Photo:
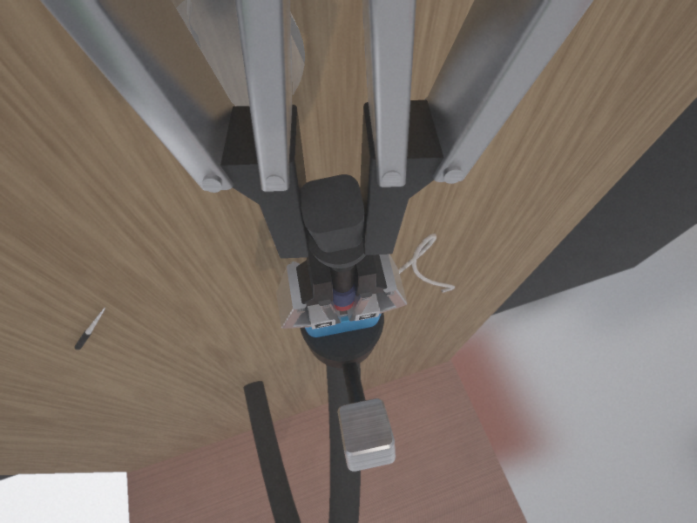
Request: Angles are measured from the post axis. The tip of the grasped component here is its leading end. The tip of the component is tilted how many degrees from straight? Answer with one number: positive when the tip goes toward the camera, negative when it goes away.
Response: -13°
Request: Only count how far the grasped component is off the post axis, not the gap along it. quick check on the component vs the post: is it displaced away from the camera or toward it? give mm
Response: toward the camera, 5.0 mm
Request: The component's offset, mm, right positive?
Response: -0.9 mm
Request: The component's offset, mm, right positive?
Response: -0.9 mm
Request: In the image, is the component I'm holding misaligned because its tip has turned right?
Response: Yes
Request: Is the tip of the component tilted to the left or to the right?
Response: The tip is tilted to the right.
